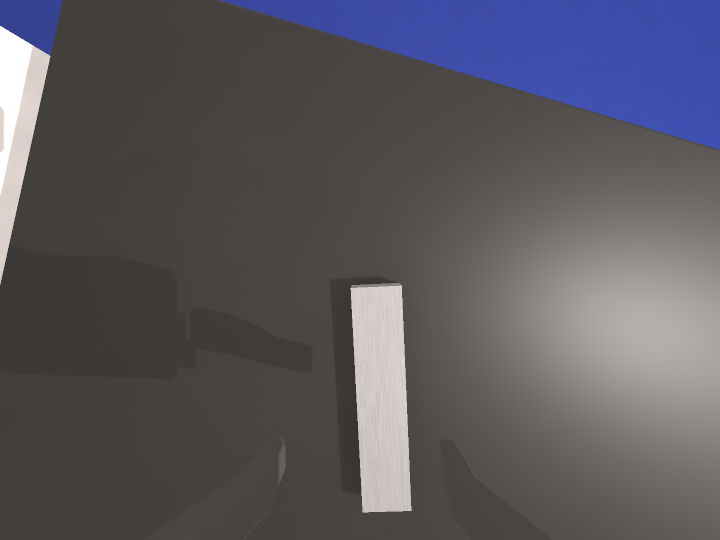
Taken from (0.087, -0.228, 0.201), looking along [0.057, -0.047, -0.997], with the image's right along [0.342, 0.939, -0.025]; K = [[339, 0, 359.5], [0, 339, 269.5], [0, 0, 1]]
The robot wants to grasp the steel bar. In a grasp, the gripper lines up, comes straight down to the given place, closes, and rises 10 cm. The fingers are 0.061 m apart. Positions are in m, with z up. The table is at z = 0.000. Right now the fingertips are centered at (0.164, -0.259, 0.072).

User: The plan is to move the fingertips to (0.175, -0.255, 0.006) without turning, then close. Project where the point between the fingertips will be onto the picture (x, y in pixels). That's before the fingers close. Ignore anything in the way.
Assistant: (376, 402)

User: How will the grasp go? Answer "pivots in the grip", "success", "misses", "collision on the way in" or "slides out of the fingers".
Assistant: success
